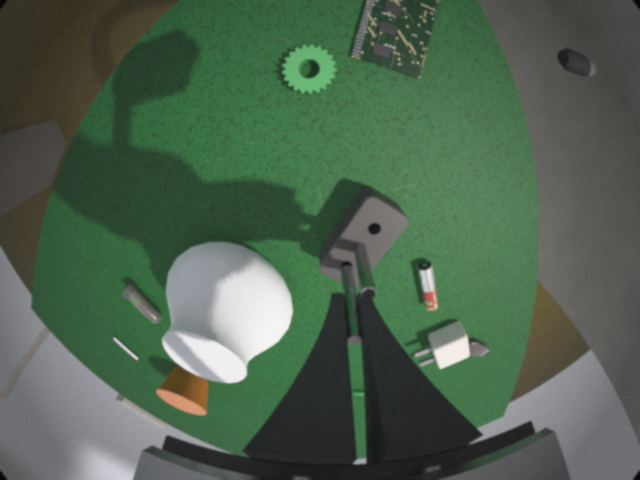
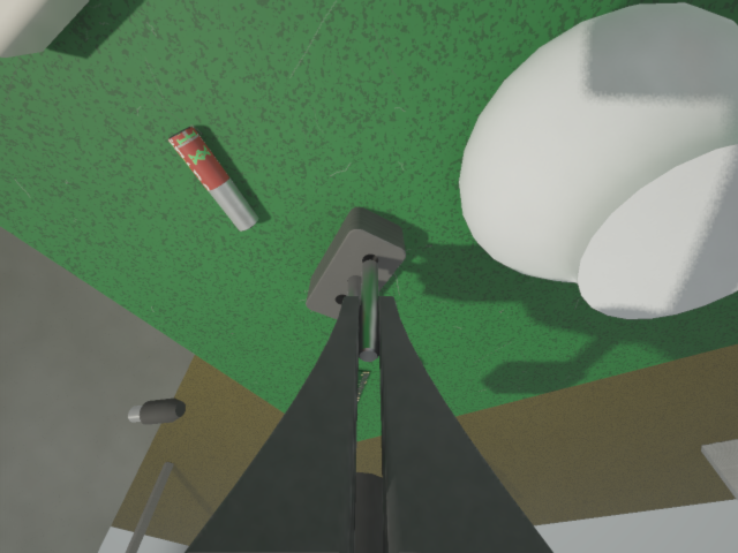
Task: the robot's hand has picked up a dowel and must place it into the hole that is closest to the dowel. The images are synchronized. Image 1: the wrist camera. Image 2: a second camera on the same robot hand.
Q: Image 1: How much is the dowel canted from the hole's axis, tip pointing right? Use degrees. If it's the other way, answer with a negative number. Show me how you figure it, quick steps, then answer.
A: Tip at (346, 270)
30 mm back along its center line: (351, 308)
If it were straight, that would be at (350, 308)
The difference has a component of 0.8 px right
At about 2.13 px/mm, that's 0.8 / 2.13 = 0.4 mm
Its rear end leans asin(0.4 / 30) = 1° that way, so its tip points left
=> -1

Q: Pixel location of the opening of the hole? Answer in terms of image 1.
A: (346, 266)

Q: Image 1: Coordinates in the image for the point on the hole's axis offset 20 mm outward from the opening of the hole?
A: (348, 289)

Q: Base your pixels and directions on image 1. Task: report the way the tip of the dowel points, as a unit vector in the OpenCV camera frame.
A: [0.02, -0.51, 0.86]

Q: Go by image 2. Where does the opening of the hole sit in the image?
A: (370, 260)

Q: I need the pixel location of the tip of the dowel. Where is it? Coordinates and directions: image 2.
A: (370, 265)

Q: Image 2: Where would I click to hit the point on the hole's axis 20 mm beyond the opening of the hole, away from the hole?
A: (370, 291)

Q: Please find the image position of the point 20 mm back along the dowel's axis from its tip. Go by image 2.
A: (369, 296)

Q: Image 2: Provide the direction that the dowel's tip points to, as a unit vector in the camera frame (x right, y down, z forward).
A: [0.02, -0.63, 0.77]

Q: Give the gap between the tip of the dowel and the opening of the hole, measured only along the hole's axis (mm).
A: 3.7

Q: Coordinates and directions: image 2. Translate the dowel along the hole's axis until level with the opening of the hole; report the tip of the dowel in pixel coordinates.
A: (370, 260)

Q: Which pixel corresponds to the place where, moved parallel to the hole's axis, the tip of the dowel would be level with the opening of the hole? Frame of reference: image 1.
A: (346, 266)

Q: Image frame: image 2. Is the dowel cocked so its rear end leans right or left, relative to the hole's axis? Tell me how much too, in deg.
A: 1° left

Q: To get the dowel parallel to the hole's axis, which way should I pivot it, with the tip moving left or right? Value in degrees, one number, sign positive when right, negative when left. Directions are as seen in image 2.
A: -1
